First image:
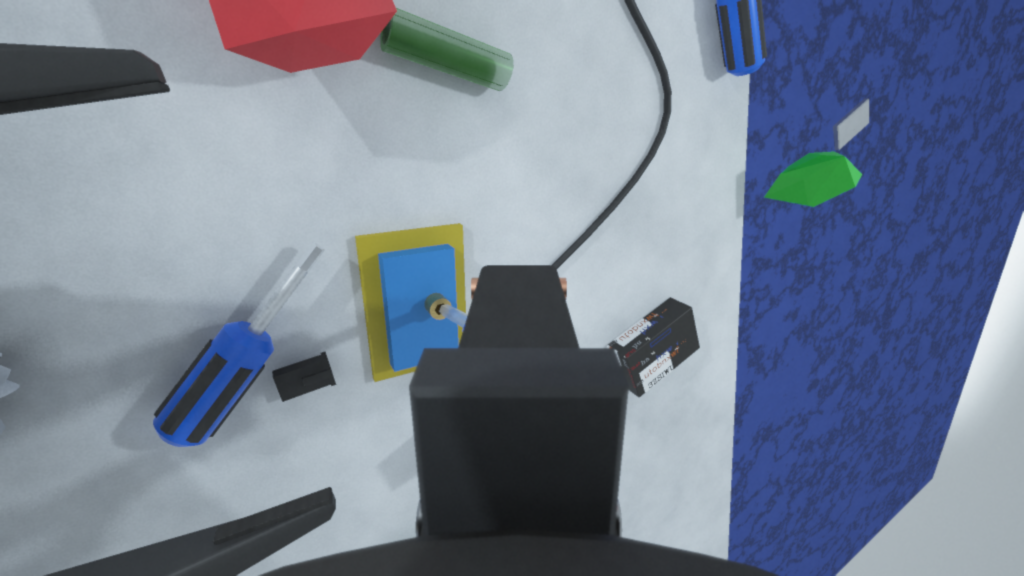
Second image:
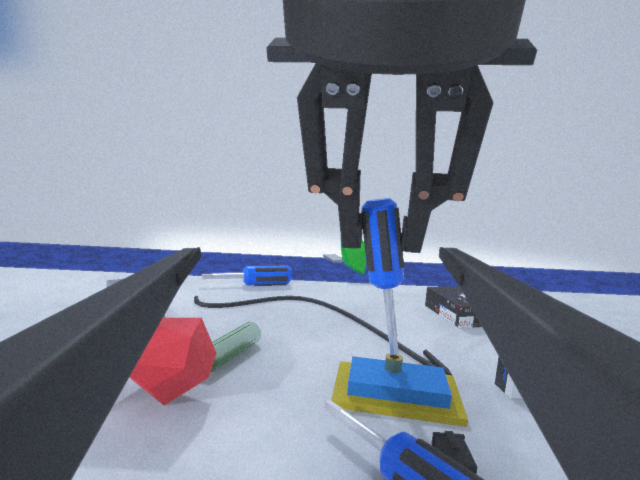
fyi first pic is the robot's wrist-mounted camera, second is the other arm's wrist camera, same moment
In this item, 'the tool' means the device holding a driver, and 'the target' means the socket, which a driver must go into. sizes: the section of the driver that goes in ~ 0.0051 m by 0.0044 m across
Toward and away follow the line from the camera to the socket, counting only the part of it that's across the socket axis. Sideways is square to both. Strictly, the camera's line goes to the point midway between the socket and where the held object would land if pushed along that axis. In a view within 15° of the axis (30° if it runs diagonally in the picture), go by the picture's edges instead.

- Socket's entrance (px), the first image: [440, 309]
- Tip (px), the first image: [444, 309]
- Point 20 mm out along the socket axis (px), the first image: [459, 328]
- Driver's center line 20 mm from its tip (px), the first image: [463, 319]
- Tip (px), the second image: [394, 353]
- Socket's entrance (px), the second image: [394, 356]
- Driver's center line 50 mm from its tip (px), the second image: [385, 263]
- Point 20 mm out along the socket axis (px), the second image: [397, 321]
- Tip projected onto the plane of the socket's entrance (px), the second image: [394, 355]
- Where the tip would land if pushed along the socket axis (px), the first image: [443, 308]
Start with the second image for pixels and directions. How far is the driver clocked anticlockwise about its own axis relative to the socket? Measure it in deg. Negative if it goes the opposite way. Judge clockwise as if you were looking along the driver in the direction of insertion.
0
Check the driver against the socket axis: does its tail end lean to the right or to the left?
Left
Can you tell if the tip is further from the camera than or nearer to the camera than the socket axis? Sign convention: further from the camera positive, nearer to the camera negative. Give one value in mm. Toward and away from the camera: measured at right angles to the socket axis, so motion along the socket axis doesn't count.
1
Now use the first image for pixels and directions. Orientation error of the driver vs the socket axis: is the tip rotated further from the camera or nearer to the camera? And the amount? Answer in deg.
Further, 9°
